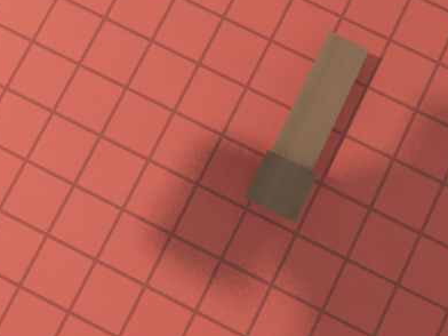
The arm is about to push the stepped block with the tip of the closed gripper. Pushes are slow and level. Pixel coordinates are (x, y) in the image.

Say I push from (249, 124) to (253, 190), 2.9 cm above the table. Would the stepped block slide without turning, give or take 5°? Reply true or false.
false
